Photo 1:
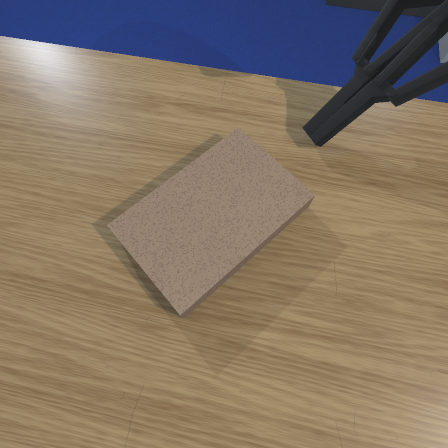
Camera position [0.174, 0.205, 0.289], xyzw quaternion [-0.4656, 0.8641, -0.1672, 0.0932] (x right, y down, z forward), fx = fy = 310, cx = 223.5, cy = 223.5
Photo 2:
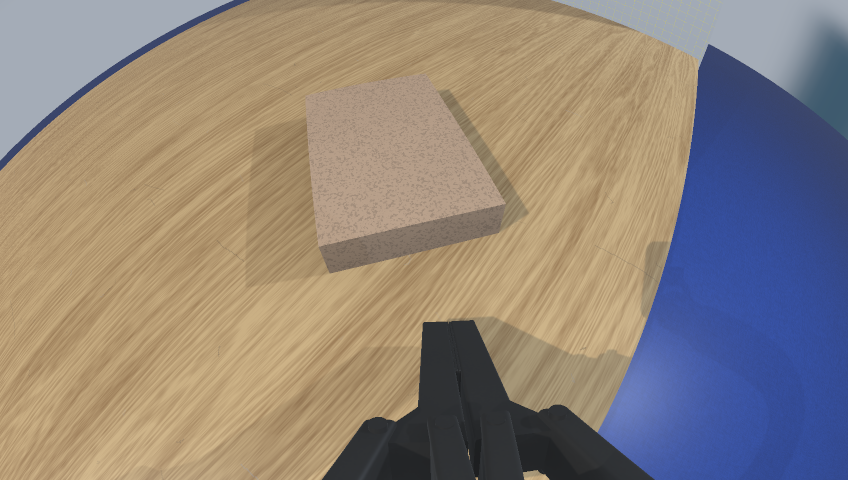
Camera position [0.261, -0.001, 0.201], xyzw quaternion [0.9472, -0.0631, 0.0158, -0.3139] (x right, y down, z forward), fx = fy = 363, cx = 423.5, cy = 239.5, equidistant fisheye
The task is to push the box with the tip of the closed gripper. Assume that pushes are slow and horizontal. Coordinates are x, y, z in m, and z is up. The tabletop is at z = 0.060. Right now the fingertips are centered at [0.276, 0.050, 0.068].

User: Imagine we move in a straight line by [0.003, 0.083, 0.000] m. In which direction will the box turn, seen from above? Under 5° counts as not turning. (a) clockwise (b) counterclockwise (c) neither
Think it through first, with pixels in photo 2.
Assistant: The push goes from [448, 337] to [428, 184].
In photo 2, it goes mostly up.
The center of mass is at [386, 150].
The push's line passes right of the center of mass.
Pushing up, right of the center of mass, turns it counterclockwise.
Answer: b

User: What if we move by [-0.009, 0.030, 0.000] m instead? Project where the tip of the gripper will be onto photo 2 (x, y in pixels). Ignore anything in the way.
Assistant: [417, 274]

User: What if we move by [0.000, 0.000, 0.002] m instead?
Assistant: [449, 334]

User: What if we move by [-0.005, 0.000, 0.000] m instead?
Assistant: [436, 338]
